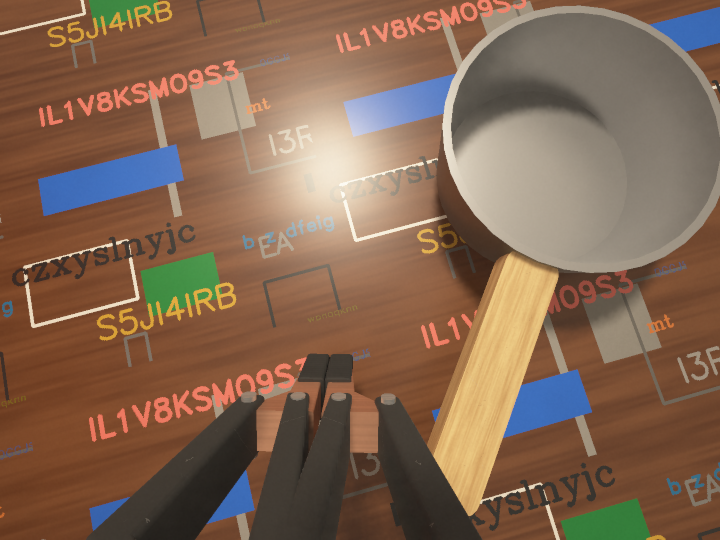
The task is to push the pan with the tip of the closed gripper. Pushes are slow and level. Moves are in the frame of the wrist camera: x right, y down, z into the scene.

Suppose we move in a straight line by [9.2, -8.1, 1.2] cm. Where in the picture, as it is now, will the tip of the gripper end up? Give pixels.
[538, 183]

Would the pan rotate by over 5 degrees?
No.
